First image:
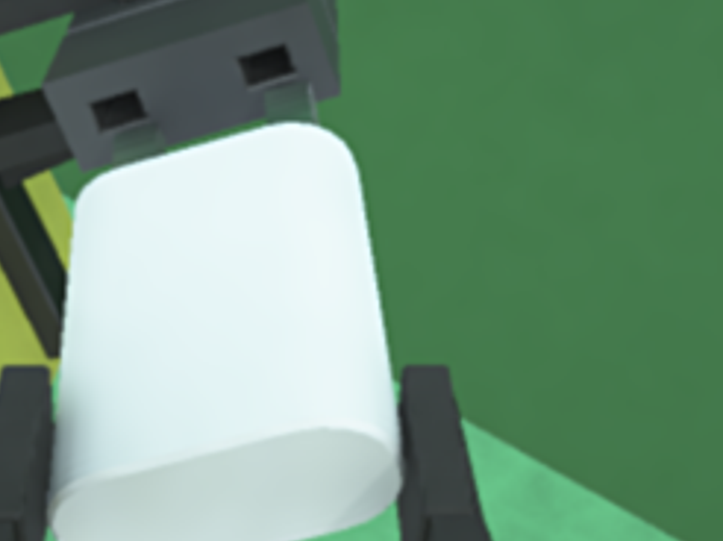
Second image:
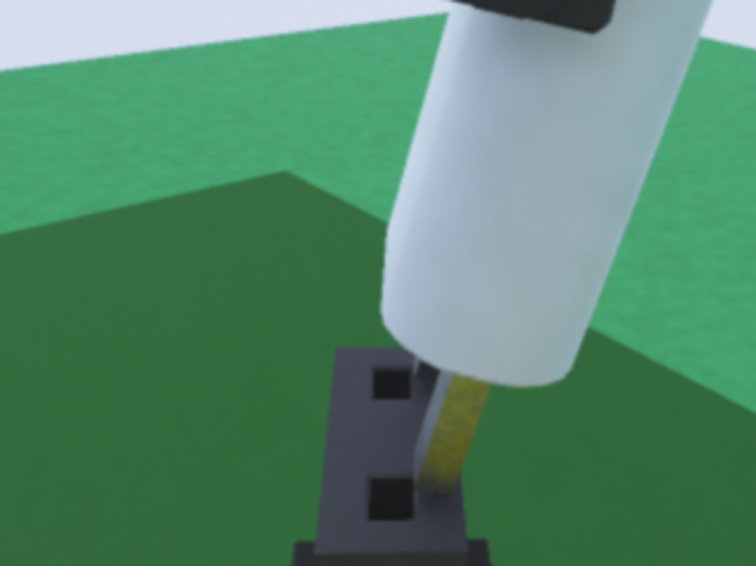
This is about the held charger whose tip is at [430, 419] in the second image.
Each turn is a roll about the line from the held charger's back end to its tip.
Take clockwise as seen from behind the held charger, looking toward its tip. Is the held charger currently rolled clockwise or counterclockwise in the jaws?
counterclockwise
